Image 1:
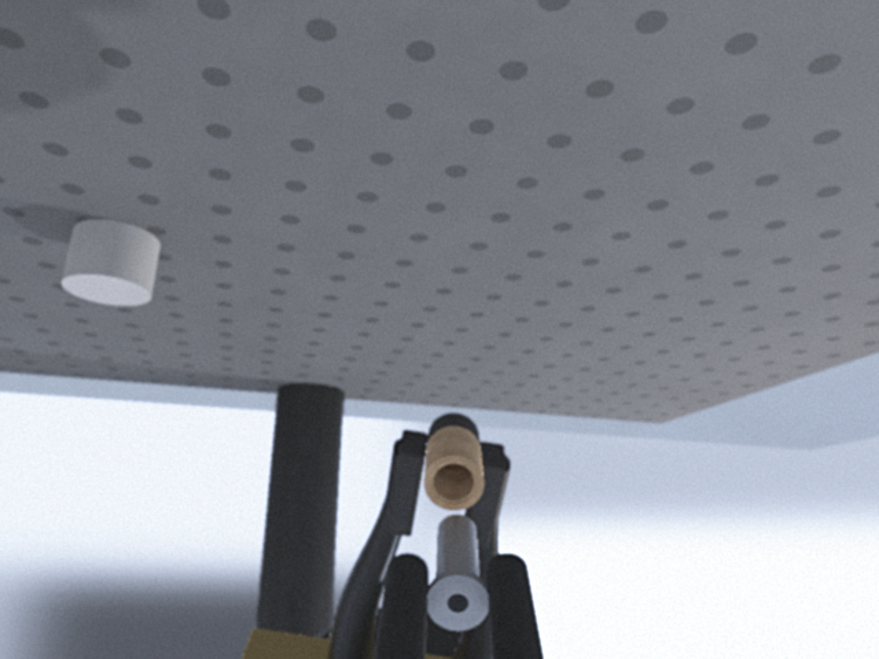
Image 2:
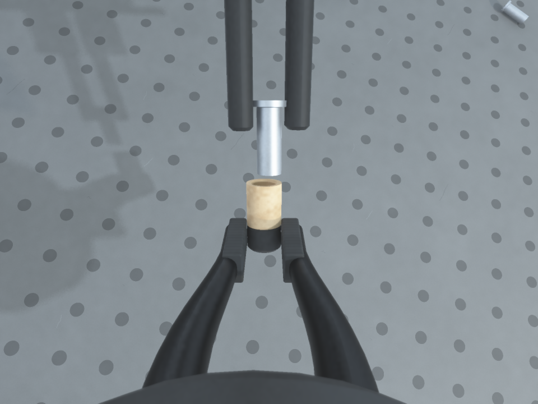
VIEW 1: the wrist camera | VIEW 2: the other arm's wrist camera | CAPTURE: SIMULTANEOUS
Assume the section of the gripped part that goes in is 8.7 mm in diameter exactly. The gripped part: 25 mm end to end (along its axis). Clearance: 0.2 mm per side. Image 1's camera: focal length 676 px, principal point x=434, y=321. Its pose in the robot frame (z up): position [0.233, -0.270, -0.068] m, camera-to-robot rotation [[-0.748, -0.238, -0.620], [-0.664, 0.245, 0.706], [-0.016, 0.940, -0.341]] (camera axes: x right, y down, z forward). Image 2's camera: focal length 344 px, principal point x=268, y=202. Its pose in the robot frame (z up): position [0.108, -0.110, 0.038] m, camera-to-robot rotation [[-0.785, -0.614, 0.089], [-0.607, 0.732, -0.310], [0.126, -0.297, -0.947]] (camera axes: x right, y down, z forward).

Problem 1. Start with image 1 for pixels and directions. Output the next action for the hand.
Move the gripped part 0.05 cm to the left and 0.89 cm nearer to the camera. Then slide it straight in.
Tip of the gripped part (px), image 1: x=456, y=531
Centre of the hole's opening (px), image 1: x=453, y=483
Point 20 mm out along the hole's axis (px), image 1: x=454, y=531
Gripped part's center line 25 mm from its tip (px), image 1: x=457, y=603
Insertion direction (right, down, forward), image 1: [0.02, -0.24, 0.97]
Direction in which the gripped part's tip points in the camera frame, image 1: [0.02, -0.23, 0.97]
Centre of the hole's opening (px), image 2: x=263, y=182
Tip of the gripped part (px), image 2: x=269, y=173
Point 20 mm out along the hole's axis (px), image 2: x=263, y=129
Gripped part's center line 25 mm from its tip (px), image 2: x=269, y=100
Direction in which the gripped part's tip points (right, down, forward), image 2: [0.00, 0.96, 0.28]
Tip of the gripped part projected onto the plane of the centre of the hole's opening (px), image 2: x=269, y=188
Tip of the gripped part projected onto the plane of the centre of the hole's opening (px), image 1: x=456, y=518
